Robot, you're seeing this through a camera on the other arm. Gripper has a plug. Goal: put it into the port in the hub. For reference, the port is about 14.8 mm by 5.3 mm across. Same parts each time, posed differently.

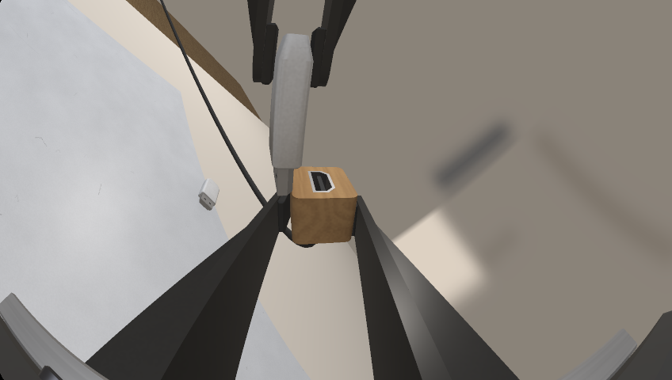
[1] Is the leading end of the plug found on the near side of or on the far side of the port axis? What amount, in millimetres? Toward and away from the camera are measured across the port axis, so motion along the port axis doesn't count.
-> 4.7 mm to the near side
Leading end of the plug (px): (282, 183)
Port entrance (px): (321, 180)
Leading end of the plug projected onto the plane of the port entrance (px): (282, 185)
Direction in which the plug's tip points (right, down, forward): [-0.15, 0.85, 0.51]

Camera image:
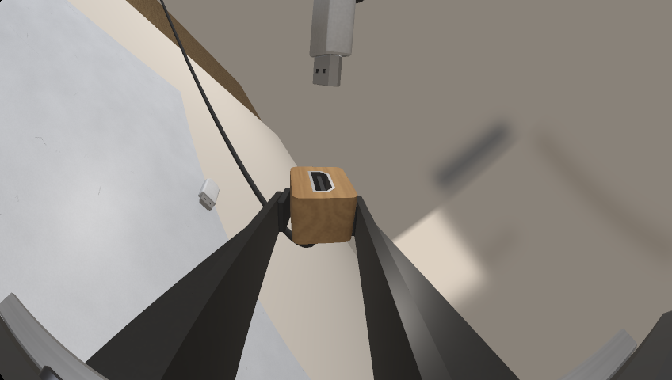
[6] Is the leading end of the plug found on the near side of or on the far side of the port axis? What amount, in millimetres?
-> 4.2 mm to the far side
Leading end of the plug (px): (326, 85)
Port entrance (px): (321, 180)
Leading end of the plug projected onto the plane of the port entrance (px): (319, 175)
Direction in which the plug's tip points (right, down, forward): [-0.07, 0.89, 0.44]

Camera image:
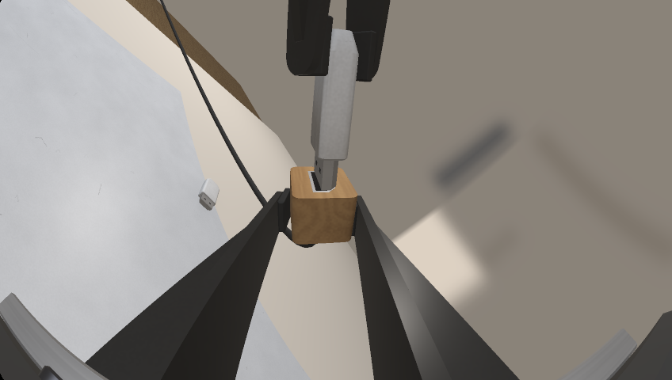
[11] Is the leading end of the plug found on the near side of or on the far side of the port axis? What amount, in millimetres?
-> 5.5 mm to the near side
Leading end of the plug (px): (324, 180)
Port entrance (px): (321, 180)
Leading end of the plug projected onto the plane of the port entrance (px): (324, 188)
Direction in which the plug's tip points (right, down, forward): [-0.09, 0.90, 0.43]

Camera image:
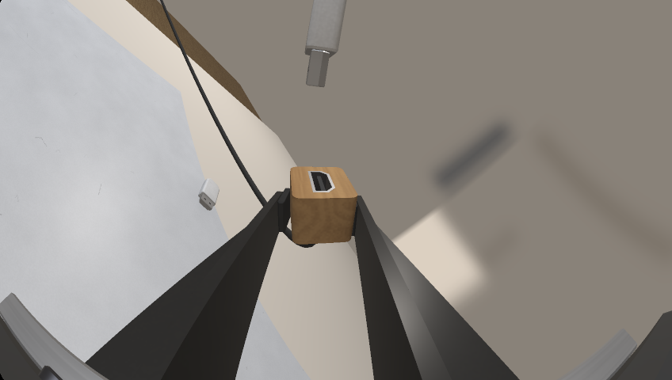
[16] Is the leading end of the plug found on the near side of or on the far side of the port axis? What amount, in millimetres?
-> 4.4 mm to the near side
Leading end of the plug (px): (314, 85)
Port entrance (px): (321, 180)
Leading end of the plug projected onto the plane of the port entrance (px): (308, 185)
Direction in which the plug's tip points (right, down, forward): [-0.15, 0.90, 0.41]

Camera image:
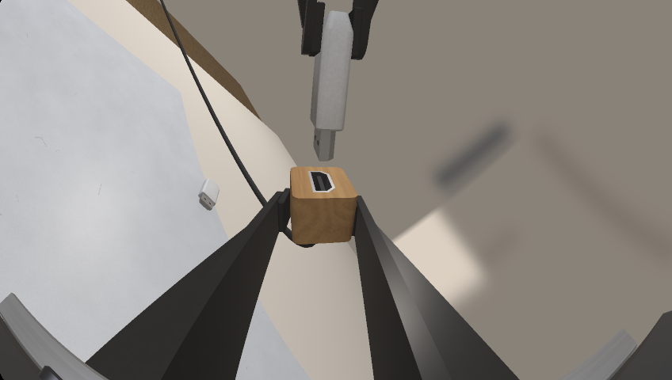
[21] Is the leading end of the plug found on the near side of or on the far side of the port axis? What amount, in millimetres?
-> 0.0 mm
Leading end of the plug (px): (323, 153)
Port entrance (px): (321, 180)
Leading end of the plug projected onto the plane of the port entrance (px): (321, 180)
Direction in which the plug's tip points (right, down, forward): [-0.09, 0.90, 0.43]

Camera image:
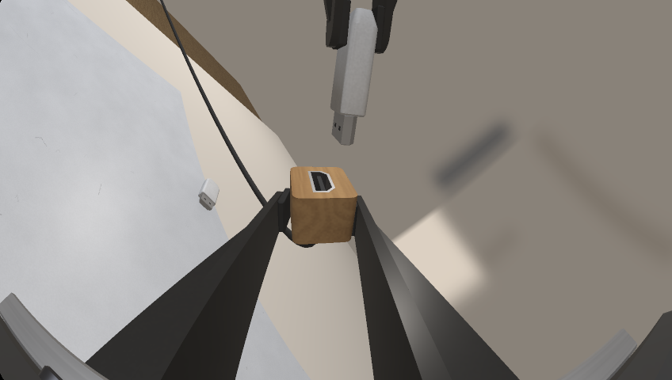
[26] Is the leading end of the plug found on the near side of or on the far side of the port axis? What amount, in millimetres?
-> 5.3 mm to the far side
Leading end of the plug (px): (342, 140)
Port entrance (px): (321, 180)
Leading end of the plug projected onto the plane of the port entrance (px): (338, 175)
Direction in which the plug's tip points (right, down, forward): [-0.12, 0.91, 0.40]

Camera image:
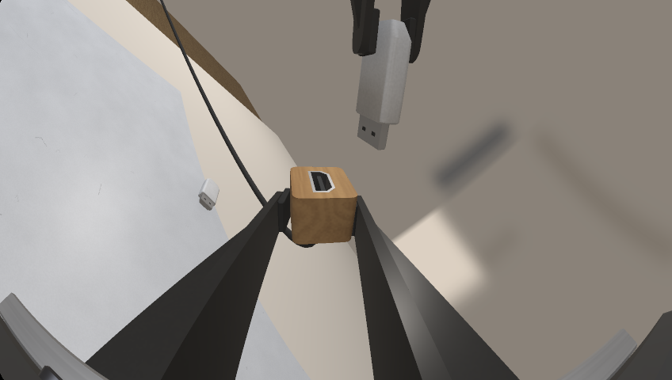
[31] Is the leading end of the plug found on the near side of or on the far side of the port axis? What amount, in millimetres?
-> 11.4 mm to the far side
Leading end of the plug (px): (372, 142)
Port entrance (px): (321, 180)
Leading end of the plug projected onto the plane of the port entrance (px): (367, 173)
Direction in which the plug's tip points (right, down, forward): [-0.09, 0.87, 0.49]

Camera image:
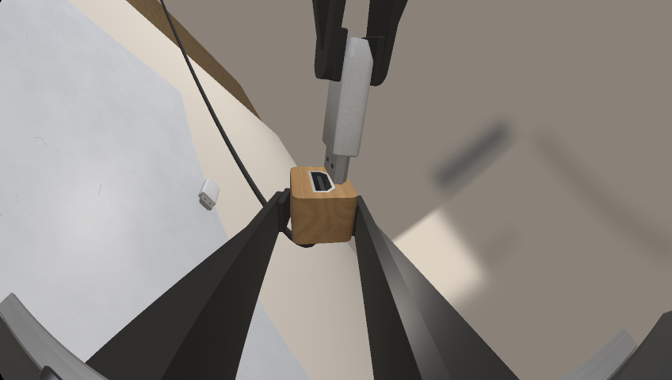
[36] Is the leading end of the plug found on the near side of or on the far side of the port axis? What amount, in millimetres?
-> 0.2 mm to the far side
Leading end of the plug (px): (335, 175)
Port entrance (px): (321, 180)
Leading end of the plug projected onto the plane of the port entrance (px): (334, 181)
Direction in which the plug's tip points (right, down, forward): [-0.13, 0.90, 0.42]
